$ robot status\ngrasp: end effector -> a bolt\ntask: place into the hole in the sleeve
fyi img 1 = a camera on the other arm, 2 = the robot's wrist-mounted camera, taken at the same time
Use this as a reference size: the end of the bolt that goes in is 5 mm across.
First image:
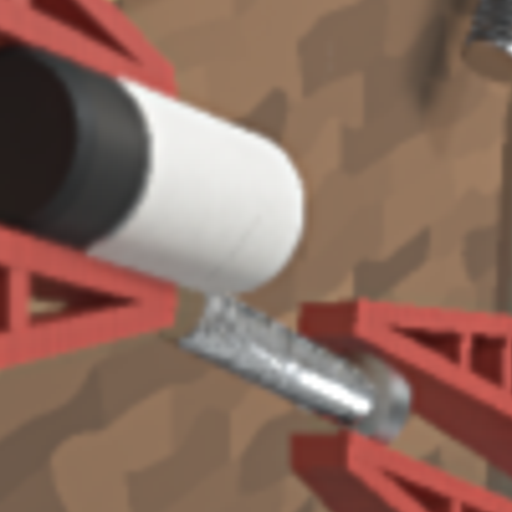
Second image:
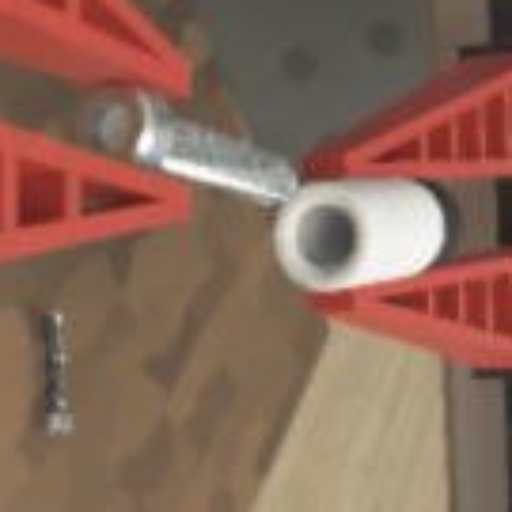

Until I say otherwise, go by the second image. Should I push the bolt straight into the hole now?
No. Swing the bolt's rear end 9° down in the image, pivoting on its tip. Move the bolt 6.0 mm down in the image and 4.3 mm towards the camera. Then guide it straight in.

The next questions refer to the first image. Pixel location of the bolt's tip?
[177, 306]

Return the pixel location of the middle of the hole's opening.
[231, 214]

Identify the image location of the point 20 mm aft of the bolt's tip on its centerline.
[303, 373]

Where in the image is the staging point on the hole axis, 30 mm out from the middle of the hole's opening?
[398, 270]

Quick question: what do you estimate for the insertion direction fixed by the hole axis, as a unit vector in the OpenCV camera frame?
[-0.41, 0.00, -0.91]

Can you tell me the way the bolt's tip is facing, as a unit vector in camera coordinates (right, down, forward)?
[-0.43, -0.15, -0.89]

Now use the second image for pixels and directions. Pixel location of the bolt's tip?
[275, 179]

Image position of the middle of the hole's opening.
[320, 236]

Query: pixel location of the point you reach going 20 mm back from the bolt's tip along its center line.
[180, 149]

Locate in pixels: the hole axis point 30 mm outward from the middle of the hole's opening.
[172, 254]

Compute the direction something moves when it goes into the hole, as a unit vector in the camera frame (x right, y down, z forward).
[0.43, -0.15, 0.89]

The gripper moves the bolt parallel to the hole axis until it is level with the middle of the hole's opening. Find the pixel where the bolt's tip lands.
[277, 179]

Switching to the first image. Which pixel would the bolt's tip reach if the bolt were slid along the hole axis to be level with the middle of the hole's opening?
[173, 305]

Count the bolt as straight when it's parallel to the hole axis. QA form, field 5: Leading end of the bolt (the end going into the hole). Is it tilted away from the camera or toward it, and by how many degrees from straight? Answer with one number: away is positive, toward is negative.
4°
